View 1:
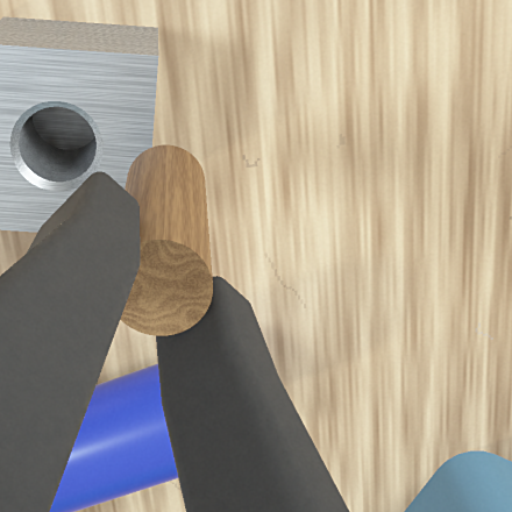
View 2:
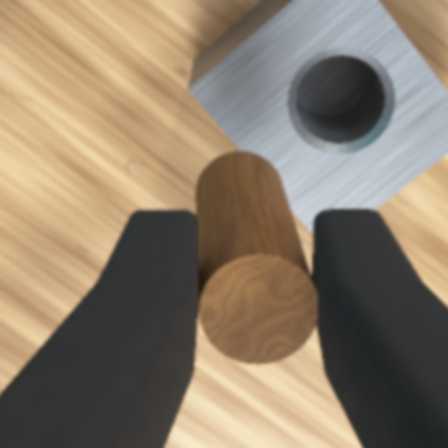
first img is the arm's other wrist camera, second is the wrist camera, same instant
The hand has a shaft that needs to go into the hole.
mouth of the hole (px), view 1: [56, 147]
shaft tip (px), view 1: [165, 183]
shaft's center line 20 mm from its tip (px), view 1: [163, 219]
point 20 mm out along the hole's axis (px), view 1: [45, 180]
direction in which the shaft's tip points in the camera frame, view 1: [0.04, -0.41, 0.91]
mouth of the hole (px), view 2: [341, 101]
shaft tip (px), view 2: [239, 194]
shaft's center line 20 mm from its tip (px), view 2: [246, 234]
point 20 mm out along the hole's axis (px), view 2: [354, 129]
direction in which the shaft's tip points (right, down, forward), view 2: [-0.06, -0.37, 0.93]
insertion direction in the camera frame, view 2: [-0.02, -0.37, 0.93]
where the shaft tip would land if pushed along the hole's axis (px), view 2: [238, 173]
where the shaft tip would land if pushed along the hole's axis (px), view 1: [165, 162]
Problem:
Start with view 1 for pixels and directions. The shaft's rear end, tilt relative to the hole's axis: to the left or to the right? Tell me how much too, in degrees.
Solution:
2° left
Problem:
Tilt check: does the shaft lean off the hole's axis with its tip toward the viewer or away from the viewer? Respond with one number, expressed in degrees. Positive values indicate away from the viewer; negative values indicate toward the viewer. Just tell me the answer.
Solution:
+1
